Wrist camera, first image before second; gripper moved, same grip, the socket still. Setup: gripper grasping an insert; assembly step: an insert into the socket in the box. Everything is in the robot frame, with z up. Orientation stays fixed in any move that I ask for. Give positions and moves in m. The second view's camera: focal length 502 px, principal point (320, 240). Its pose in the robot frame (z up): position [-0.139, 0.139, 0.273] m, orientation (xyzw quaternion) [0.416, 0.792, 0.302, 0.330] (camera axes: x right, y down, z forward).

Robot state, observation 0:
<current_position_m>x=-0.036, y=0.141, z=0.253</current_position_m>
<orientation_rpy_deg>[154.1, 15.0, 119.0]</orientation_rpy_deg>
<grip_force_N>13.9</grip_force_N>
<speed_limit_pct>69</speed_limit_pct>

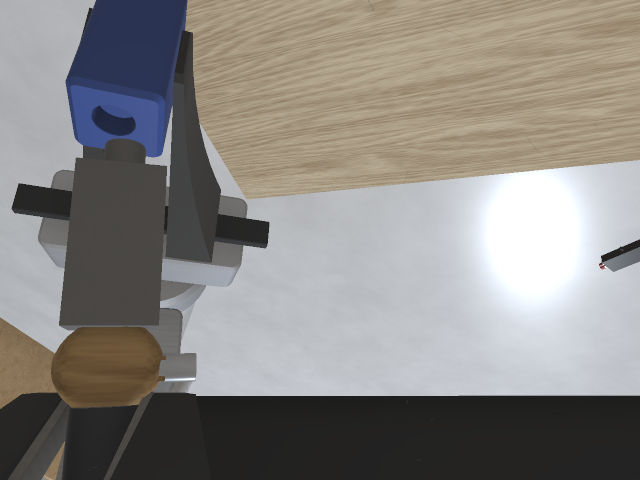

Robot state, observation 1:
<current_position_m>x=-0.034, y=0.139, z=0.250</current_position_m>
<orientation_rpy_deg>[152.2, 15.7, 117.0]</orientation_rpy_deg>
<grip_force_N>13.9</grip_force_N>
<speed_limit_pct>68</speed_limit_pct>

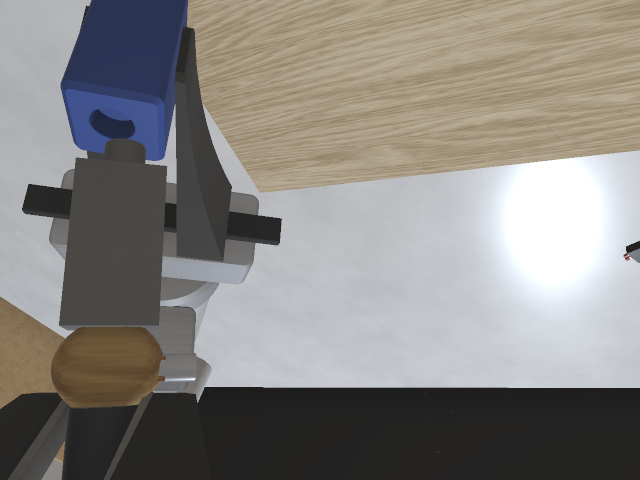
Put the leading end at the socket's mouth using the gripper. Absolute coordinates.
x=-0.033, y=0.134, z=0.246
